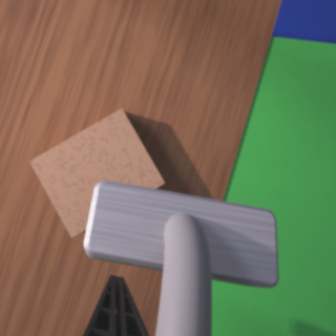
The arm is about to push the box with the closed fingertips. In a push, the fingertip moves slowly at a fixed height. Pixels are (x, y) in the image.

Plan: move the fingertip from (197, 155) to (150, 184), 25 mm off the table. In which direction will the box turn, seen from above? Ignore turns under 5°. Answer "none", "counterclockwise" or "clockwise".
clockwise
